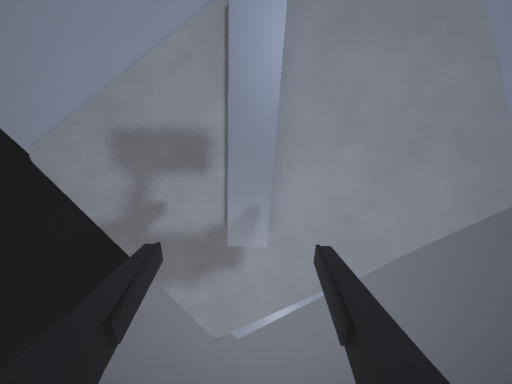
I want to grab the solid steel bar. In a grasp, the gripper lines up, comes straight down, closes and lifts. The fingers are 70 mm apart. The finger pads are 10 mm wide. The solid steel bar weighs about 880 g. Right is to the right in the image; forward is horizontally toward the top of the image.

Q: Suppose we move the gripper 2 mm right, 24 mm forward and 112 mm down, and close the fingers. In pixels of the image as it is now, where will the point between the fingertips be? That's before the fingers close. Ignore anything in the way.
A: (248, 144)

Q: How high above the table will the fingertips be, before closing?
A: 9 mm

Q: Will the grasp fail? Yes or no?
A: No

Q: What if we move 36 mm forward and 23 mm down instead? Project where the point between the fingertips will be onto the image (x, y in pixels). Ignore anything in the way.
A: (239, 161)

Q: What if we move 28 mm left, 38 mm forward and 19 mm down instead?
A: (179, 159)

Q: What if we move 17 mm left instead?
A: (200, 252)

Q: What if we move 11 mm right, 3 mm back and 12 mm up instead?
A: (264, 276)
